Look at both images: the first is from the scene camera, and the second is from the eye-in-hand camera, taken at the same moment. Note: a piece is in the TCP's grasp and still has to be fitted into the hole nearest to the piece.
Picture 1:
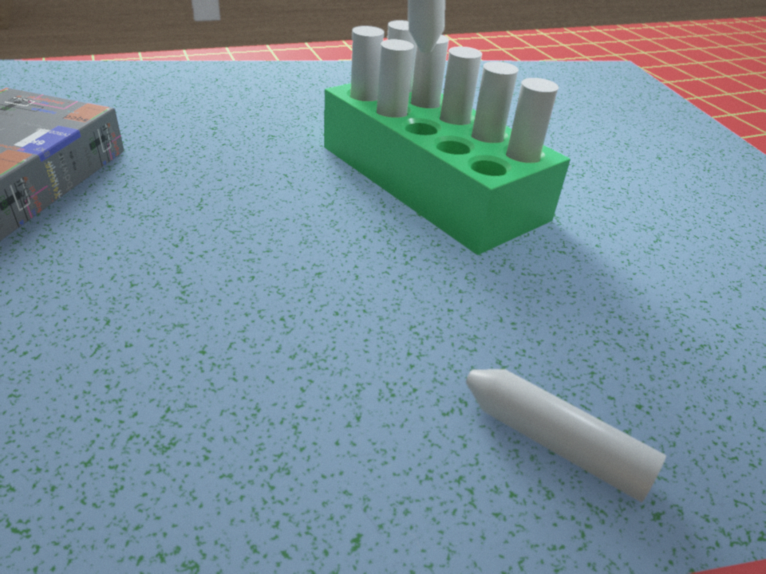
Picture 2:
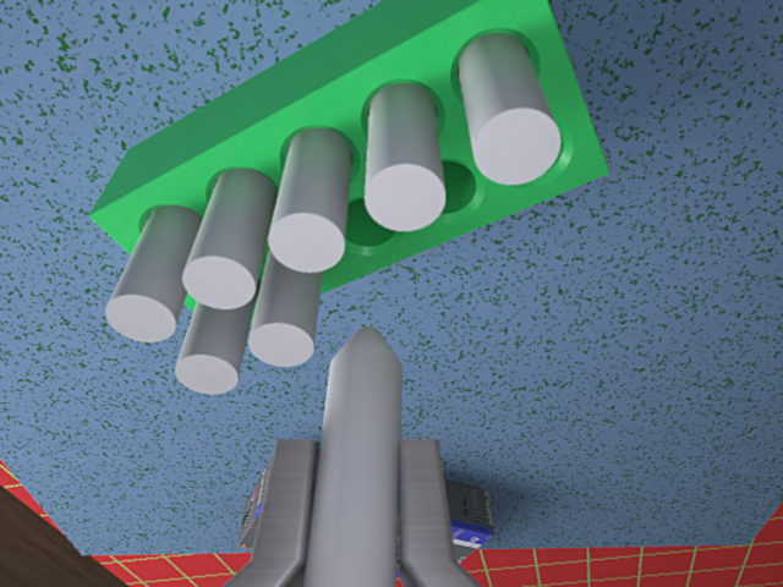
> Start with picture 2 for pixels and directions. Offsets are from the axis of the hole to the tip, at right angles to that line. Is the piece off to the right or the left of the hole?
It's off to the right.

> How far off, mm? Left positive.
-1.5 mm

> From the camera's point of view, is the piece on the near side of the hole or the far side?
The far side.

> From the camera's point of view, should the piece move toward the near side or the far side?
Toward the near side.

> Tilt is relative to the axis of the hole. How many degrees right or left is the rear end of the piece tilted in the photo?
2° left.

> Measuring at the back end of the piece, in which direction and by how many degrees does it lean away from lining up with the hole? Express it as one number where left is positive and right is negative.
+2°

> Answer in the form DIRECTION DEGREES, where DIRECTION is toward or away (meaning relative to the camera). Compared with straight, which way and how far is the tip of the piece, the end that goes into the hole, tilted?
toward 6

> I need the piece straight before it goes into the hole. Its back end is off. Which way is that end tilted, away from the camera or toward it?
Away from the camera.
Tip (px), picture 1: (426, 51)
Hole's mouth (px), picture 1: (421, 126)
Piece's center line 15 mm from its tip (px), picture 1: (426, 16)
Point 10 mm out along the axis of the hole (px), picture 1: (423, 107)
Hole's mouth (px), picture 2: (367, 227)
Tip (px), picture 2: (369, 333)
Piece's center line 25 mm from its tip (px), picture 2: (361, 429)
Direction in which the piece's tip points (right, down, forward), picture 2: [0.04, -0.75, 0.66]
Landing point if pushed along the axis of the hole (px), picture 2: (372, 234)
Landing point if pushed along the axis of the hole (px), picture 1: (417, 127)

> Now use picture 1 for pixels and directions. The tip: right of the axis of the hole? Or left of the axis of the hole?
Left

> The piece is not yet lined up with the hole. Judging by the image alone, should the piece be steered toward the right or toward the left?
Toward the right
